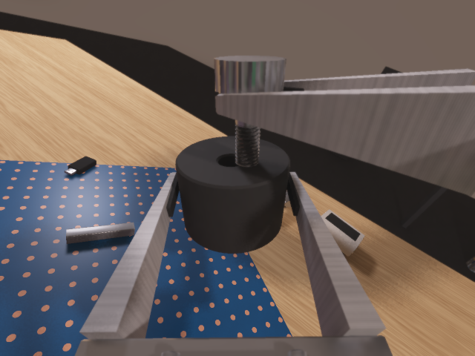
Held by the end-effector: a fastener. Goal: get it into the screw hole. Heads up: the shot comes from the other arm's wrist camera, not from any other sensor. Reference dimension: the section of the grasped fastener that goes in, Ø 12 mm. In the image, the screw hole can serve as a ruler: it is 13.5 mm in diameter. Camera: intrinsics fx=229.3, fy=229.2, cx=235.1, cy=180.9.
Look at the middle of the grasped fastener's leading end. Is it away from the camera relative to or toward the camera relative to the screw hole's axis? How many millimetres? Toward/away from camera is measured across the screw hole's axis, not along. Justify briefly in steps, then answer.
Tip at [246, 162], screw hole at [230, 159]
Gap along the axis ≈ 0.2 mm
Pushed straight in, it lands at [246, 162]
Its miss has a component of 2.8 px toward the camera
Scale that way ≈ 0.89 px/mm
Offset = 2.8 / 0.89 = 3.1 mm
Final answer: 3.1 mm toward
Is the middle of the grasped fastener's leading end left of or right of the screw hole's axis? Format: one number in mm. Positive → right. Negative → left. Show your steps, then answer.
Tip at [246, 162], screw hole at [230, 159]
Gap along the axis ≈ 0.2 mm
Pushed straight in, it lands at [246, 162]
Its miss has a component of 16.0 px right
Scale that way ≈ 1.94 px/mm
Offset = 16.0 / 1.94 = 8.2 mm
Final answer: +8.2
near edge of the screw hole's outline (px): [230, 166]
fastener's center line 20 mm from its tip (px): [247, 124]
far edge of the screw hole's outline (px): [231, 154]
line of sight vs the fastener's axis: 62°
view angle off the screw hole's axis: 63°
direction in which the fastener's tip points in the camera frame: [0.00, 0.84, 0.54]
